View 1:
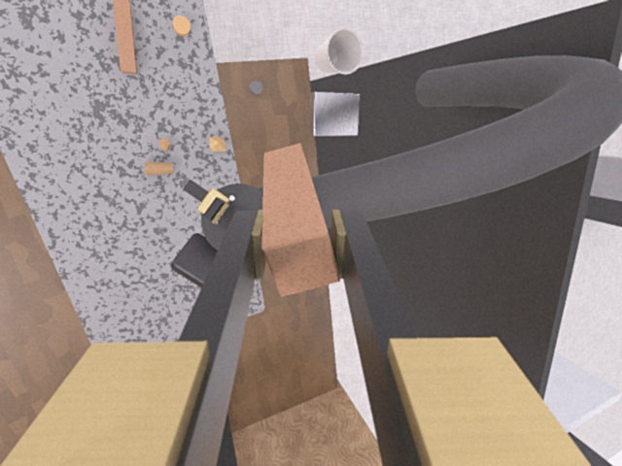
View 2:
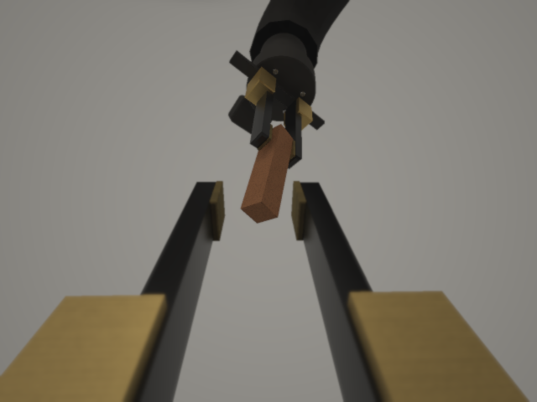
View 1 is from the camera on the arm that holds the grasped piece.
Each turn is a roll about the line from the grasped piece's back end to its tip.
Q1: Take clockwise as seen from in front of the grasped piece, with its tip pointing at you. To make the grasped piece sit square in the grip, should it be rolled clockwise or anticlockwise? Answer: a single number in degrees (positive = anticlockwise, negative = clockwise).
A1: +15

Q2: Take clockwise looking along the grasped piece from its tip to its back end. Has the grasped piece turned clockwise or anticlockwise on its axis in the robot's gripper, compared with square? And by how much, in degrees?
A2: Clockwise, 15 deg

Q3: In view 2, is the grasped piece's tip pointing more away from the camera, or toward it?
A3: Toward

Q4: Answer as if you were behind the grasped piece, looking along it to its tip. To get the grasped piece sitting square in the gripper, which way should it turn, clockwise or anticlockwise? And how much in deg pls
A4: Clockwise, 15 deg

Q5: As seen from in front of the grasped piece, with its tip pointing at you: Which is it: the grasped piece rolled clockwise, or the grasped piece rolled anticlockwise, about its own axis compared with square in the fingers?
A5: Clockwise
